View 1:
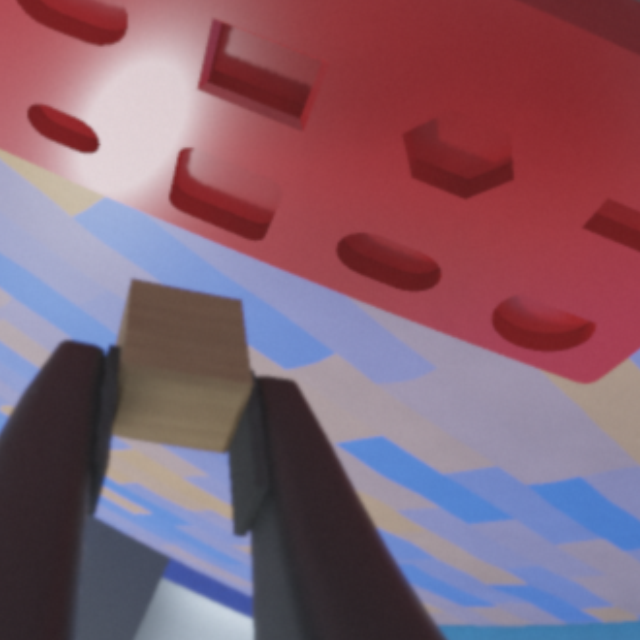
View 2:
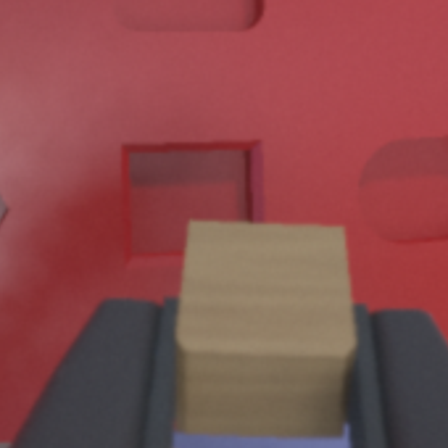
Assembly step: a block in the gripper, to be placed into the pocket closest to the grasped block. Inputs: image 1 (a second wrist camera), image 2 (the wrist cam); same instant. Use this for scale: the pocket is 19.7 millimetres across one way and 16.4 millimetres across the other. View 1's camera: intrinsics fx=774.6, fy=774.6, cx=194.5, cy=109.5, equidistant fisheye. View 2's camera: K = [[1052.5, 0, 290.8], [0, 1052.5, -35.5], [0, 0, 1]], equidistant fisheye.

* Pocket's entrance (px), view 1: (259, 77)
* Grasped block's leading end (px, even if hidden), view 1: (177, 320)
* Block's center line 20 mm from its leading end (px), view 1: (176, 415)
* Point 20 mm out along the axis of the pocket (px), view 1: (223, 151)
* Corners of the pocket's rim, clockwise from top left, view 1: (218, 26), (320, 66), (297, 124), (204, 87)
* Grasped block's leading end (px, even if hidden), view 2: (264, 267)
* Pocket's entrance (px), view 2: (194, 203)
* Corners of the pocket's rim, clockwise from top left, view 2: (130, 153), (253, 149), (256, 251), (134, 258)
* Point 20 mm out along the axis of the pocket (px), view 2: (227, 214)
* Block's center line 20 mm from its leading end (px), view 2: (263, 396)
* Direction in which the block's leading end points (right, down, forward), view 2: [-0.02, -0.35, 0.94]
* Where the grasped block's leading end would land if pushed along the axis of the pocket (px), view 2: (162, 220)
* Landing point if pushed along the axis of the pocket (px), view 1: (288, 78)

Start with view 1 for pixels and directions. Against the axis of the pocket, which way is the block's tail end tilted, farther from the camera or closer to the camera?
Closer

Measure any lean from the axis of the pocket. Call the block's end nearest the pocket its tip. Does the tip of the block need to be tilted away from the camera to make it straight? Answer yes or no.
no

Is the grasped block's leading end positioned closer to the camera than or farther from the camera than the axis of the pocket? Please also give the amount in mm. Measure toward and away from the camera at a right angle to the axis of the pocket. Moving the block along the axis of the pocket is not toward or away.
Closer, 2.9 mm

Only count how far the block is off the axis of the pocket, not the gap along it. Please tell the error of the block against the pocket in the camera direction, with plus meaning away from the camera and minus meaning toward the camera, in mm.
-2.9 mm

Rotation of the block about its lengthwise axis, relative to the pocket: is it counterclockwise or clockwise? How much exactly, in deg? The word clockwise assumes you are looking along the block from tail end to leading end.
0 degrees

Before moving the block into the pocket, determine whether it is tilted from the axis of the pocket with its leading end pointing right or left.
Left

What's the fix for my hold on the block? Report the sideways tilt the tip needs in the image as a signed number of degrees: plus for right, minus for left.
13°

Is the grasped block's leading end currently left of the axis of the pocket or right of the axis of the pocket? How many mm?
Right, 4.9 mm

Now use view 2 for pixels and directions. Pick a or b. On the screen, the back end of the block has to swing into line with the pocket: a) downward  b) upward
b
